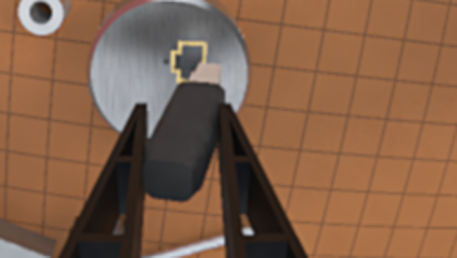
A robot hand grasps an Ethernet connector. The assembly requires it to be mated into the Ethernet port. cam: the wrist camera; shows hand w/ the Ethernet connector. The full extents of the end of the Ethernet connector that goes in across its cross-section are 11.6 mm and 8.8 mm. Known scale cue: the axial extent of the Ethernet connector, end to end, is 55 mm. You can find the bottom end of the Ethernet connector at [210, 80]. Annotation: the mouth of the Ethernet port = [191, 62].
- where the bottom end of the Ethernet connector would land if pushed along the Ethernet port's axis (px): [207, 62]
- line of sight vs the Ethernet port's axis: 16 degrees
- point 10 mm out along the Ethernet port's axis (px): [192, 71]
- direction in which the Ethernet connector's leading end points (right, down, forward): [0.22, -0.31, 0.92]

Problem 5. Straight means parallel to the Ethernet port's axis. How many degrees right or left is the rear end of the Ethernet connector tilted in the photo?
14° left.
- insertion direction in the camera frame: [-0.01, -0.18, 0.98]

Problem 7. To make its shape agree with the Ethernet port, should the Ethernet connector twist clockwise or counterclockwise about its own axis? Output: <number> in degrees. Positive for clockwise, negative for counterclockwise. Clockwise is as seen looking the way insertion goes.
2
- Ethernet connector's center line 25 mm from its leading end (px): [193, 119]

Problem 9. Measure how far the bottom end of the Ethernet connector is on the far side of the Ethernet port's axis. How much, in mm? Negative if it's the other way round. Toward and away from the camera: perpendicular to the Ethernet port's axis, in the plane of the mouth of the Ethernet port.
1

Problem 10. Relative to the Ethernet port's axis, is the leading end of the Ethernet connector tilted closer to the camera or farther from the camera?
closer
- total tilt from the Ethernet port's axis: 16 degrees
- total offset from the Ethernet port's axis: 5 mm
